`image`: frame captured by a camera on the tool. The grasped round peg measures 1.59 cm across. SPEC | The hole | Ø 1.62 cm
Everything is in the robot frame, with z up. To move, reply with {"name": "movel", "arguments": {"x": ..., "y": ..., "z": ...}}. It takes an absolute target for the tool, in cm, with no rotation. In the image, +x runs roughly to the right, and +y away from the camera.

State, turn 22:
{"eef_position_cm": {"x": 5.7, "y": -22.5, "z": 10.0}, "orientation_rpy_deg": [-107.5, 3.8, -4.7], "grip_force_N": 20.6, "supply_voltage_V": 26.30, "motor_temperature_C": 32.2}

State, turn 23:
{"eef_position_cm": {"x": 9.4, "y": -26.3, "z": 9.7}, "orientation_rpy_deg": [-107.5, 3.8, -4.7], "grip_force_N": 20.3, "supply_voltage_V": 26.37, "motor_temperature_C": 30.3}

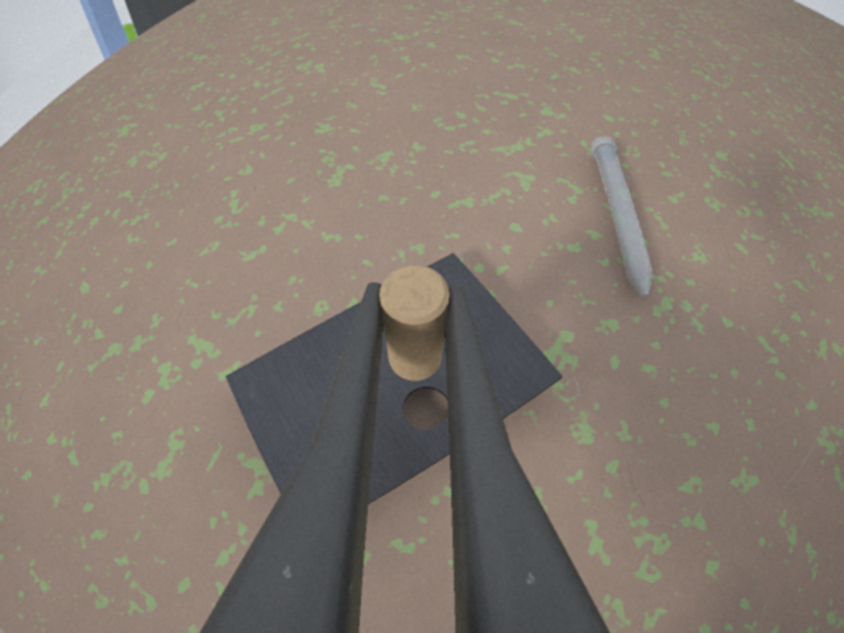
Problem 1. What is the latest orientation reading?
[-107.5, 3.8, -4.7]

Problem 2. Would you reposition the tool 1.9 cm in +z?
{"name": "movel", "arguments": {"x": 9.4, "y": -26.3, "z": 11.6}}

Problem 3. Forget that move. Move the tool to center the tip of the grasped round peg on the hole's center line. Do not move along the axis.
{"name": "movel", "arguments": {"x": 9.6, "y": -26.9, "z": 9.7}}
